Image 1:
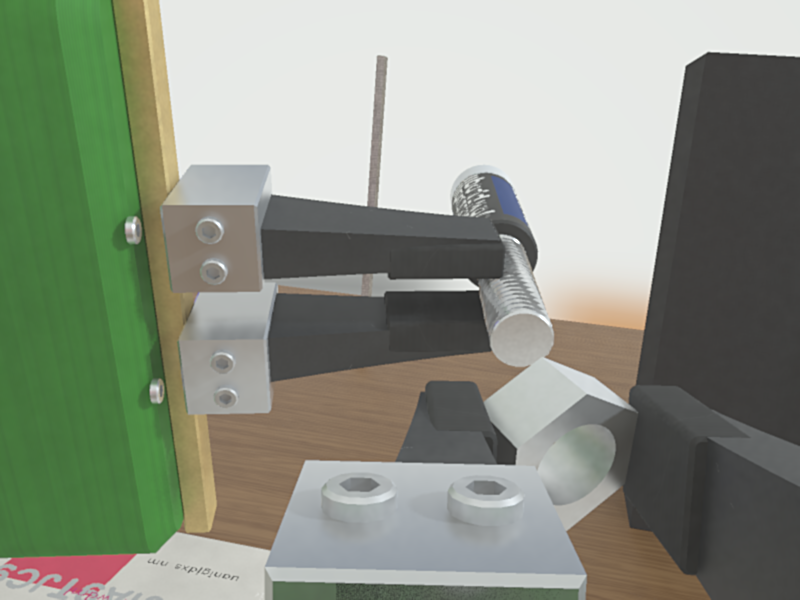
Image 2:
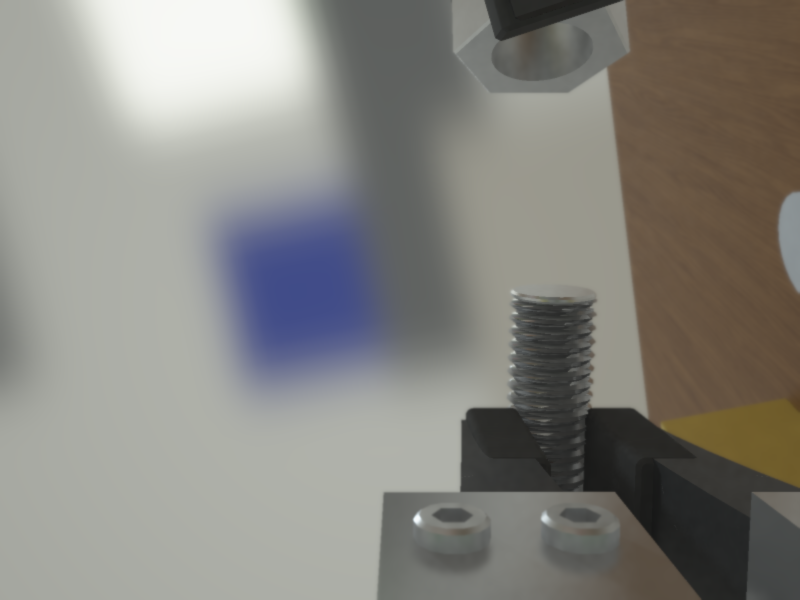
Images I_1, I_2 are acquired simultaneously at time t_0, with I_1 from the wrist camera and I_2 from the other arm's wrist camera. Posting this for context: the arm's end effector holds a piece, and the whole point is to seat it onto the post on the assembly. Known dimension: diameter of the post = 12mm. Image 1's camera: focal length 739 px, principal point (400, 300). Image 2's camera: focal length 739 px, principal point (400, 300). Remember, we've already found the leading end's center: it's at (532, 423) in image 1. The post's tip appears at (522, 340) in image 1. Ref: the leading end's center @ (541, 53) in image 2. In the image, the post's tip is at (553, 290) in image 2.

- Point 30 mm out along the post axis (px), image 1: (550, 440)
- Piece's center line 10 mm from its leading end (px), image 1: (575, 464)
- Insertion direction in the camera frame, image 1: [0.02, -0.43, 0.90]
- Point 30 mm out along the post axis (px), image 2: (561, 61)
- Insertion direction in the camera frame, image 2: [0.00, 0.98, 0.18]
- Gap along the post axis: 30.6 mm
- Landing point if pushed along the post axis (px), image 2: (533, 293)
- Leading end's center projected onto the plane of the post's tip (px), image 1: (507, 324)

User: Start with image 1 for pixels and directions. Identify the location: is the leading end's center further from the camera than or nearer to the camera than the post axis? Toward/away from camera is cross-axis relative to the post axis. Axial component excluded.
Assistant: Nearer

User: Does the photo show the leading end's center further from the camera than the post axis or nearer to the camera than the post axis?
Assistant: Nearer

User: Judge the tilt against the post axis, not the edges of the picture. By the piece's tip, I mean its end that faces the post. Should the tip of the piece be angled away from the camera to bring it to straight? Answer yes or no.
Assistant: yes

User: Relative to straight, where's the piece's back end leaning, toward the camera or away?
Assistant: It's leaning away from the camera.

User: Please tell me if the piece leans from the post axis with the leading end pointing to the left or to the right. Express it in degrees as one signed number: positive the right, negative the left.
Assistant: -24

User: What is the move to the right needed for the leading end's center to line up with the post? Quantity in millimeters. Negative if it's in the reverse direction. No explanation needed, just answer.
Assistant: 1.8

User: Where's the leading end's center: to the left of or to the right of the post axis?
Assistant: Left

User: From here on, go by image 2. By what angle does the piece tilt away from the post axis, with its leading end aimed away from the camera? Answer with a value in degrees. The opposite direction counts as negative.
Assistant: -25

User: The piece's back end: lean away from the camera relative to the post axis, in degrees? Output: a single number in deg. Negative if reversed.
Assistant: 25
